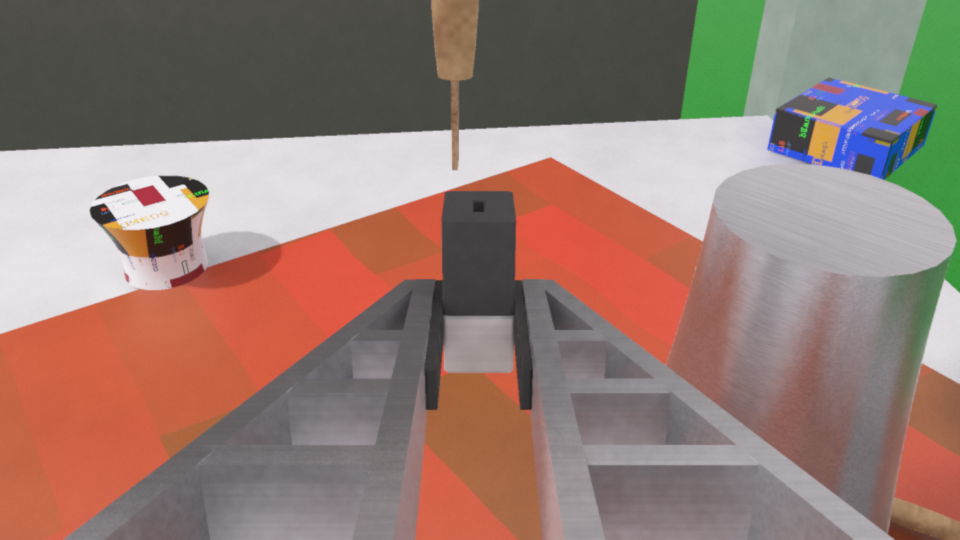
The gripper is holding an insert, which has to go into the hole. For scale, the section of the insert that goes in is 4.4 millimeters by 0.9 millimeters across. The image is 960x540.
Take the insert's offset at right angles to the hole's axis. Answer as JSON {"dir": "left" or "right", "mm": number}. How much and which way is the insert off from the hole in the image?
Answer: {"dir": "left", "mm": 3.4}
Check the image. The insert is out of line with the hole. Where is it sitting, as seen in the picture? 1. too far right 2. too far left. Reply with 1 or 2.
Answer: 2
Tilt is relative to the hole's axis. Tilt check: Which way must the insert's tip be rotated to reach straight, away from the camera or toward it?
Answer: The tip must be rotated 6° toward the camera.
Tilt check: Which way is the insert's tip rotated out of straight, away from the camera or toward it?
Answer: The tip is rotated 6° away from the camera.
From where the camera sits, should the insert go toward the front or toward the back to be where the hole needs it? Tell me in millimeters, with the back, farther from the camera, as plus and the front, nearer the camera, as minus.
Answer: -3.6 mm
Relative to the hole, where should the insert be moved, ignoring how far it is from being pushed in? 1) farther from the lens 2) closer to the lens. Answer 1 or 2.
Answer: 2
